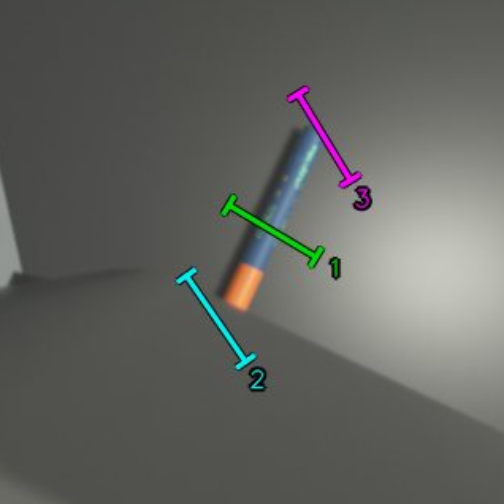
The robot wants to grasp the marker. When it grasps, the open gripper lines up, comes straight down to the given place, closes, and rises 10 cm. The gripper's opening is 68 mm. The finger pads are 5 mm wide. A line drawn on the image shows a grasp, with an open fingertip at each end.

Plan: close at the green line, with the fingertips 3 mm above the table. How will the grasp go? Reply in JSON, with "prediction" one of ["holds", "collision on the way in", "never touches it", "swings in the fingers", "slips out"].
{"prediction": "holds"}
